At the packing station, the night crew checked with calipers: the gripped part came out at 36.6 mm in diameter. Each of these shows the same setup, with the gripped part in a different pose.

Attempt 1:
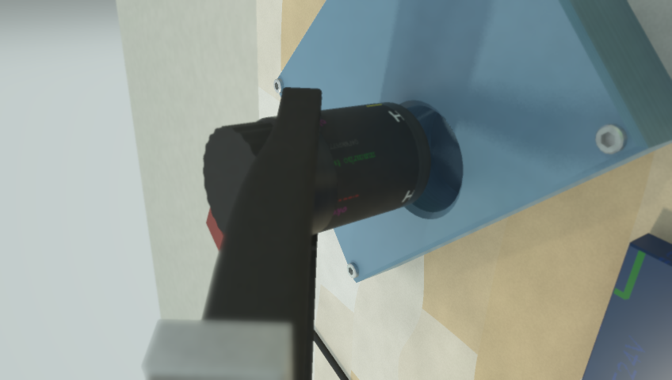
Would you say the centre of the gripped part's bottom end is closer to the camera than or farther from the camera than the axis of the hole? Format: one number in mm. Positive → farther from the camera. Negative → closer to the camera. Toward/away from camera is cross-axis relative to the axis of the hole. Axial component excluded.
5.2

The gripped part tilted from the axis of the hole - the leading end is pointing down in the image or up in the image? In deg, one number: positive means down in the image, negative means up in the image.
1

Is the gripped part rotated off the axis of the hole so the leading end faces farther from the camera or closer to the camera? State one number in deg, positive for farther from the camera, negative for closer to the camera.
7
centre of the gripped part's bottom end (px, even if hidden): [394, 154]
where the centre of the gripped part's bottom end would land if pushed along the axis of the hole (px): [406, 151]
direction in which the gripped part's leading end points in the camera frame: [0.76, -0.19, 0.62]

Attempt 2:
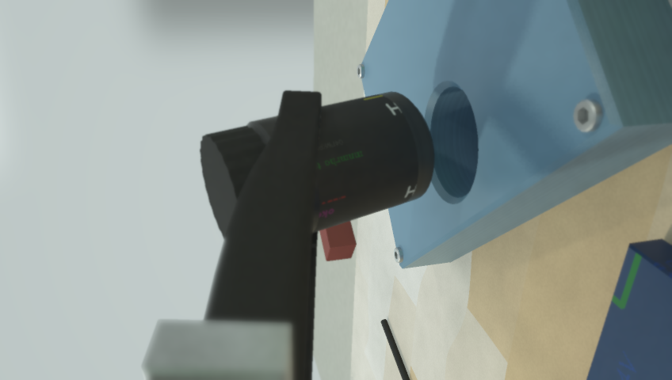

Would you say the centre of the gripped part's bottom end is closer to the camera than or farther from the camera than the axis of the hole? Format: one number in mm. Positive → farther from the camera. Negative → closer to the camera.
0.2

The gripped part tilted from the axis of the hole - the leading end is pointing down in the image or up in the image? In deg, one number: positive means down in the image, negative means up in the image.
-9

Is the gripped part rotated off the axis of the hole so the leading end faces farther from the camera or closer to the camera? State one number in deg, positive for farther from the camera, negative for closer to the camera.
12
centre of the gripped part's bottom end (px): [403, 145]
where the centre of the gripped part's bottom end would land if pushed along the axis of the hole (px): [447, 142]
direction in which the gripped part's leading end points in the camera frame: [0.87, -0.26, 0.42]

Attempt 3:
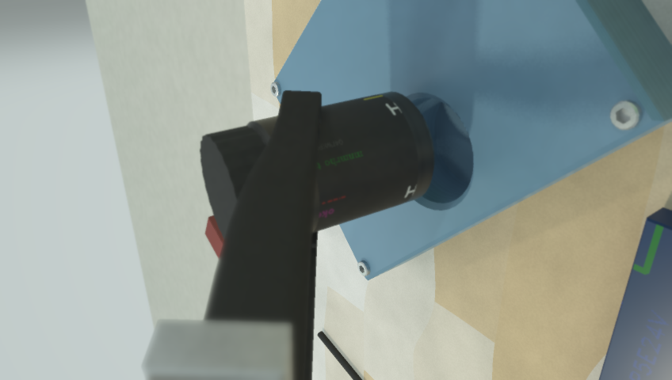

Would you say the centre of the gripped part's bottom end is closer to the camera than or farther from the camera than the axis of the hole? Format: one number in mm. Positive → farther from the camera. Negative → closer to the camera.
-1.6

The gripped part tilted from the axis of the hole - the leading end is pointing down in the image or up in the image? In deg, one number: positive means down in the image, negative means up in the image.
2

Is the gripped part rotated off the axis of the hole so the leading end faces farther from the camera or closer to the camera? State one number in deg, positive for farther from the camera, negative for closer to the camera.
-8
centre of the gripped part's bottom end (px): [403, 145]
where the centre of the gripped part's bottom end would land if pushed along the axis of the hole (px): [425, 138]
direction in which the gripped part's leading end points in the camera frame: [0.87, -0.26, 0.42]

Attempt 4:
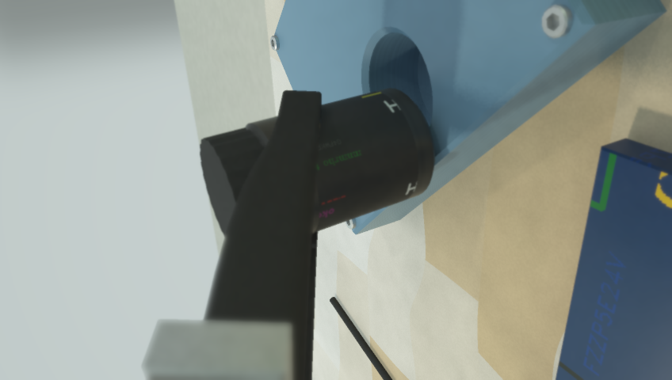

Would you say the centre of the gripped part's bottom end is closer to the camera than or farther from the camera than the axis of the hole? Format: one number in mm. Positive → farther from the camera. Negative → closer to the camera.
-2.9

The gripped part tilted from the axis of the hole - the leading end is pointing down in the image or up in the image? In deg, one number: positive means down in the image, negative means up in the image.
-2

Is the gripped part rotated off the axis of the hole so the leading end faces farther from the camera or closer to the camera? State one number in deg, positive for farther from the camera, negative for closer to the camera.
-1
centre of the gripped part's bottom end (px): [404, 141]
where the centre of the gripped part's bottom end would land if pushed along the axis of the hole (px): [409, 140]
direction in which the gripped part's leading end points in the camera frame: [0.87, -0.29, 0.40]

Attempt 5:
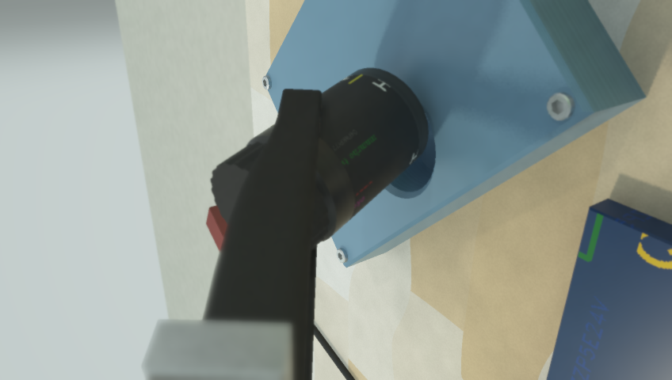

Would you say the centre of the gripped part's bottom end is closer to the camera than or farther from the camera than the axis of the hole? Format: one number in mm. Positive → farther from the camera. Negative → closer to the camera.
-7.0

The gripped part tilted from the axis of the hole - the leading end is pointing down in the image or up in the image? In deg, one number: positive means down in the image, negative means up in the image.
-18

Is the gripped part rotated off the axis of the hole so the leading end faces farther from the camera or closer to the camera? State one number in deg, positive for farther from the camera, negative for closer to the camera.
9
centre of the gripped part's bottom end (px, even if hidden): [385, 115]
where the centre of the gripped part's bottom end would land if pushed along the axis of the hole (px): [401, 112]
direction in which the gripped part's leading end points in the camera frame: [0.63, -0.53, 0.57]

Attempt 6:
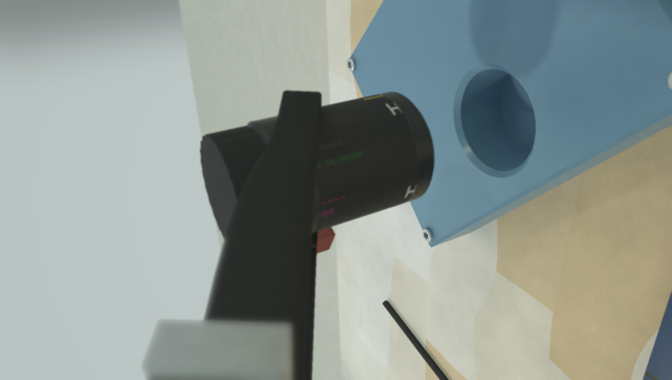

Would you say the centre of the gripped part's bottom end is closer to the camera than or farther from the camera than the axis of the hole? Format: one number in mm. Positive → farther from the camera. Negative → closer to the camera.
0.0

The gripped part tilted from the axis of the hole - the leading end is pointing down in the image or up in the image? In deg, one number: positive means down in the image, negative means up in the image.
0

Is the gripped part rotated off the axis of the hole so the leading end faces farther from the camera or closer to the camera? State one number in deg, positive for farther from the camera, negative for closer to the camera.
0
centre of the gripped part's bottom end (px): [403, 145]
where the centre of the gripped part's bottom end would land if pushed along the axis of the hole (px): [491, 122]
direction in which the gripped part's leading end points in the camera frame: [0.87, -0.26, 0.42]

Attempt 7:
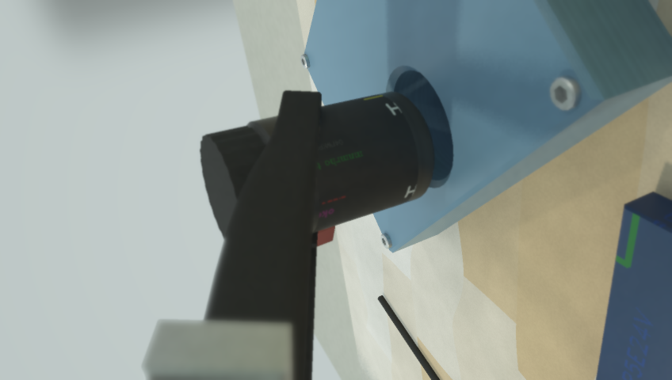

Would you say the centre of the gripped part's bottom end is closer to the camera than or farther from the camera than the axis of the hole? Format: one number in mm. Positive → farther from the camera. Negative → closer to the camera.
2.9

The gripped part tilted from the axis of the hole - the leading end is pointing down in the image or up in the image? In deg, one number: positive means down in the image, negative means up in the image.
4

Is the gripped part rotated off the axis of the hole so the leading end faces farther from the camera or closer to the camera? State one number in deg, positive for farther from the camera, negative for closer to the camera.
8
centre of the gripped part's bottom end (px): [403, 145]
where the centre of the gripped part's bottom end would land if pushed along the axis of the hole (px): [416, 141]
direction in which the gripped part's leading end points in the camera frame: [0.87, -0.26, 0.42]

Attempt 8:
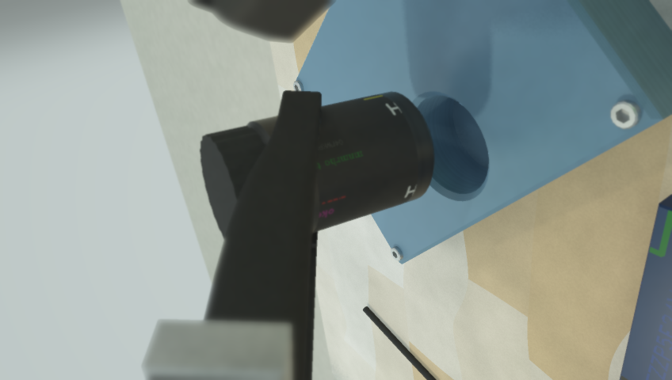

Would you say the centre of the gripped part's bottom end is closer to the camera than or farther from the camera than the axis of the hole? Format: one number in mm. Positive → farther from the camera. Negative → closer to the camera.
-5.6

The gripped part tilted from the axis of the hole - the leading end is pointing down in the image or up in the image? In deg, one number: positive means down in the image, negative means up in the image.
8

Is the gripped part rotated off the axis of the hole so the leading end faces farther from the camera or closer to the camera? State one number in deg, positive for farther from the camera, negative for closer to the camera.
-2
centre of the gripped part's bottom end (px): [403, 145]
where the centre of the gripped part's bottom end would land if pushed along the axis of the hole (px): [445, 126]
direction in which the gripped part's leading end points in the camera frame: [0.87, -0.26, 0.42]
